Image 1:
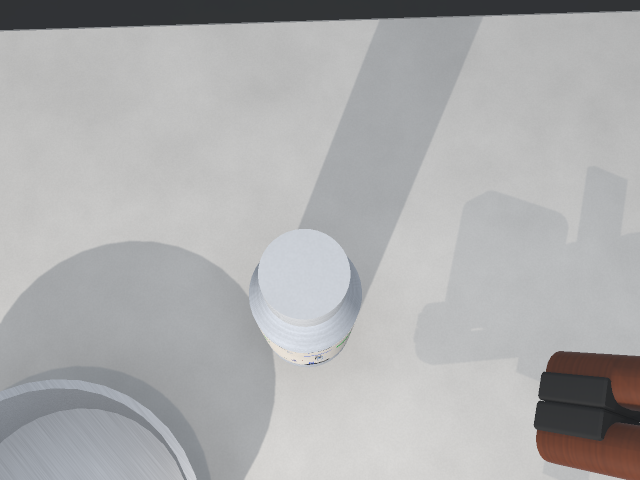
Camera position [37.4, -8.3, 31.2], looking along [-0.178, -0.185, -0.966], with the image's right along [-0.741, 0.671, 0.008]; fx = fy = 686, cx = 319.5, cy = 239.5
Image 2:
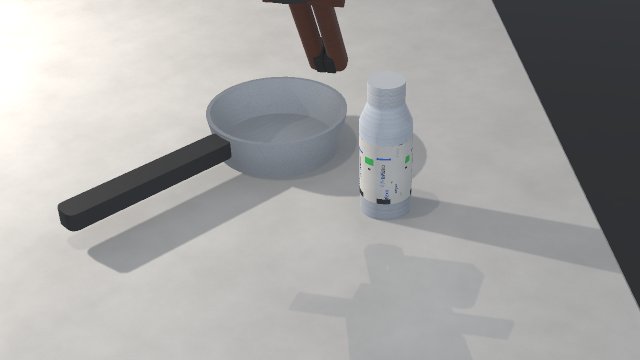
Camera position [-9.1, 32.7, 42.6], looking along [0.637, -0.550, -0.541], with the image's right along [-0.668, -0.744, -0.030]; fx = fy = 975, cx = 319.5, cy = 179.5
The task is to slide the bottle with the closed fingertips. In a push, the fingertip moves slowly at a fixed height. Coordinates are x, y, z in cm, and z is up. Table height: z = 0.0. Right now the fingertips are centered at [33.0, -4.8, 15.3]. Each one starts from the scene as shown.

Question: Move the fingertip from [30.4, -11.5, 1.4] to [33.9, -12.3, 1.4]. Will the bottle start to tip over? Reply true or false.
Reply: false

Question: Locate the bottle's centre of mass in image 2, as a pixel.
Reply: [385, 151]

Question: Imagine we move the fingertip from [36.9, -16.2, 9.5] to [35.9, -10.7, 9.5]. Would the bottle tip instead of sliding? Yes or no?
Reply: Yes
